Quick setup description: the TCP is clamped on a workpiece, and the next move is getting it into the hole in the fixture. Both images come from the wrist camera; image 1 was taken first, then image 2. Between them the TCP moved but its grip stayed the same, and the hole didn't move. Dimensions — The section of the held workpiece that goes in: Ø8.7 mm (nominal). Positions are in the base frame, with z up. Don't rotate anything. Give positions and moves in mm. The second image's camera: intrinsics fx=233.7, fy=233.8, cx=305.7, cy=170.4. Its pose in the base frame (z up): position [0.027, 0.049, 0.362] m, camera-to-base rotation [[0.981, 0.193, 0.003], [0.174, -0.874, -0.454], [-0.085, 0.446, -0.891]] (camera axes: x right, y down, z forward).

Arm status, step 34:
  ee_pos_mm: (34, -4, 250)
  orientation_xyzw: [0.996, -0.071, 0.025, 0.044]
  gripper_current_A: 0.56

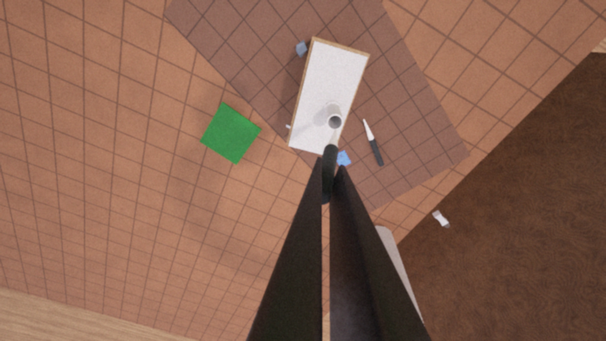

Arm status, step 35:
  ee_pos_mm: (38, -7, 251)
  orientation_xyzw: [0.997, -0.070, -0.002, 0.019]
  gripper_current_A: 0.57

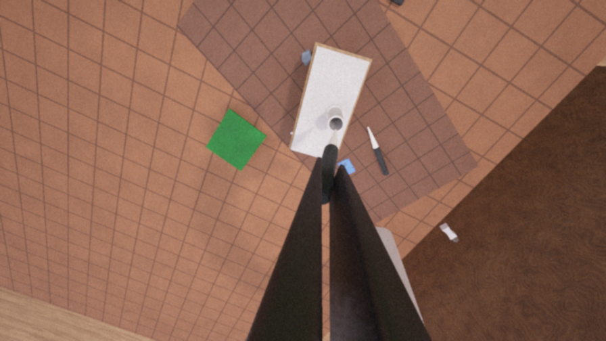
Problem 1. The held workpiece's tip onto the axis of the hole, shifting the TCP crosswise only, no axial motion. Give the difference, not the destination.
(1, -1, 0)
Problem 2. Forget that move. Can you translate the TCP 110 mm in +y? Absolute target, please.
(38, 103, 251)
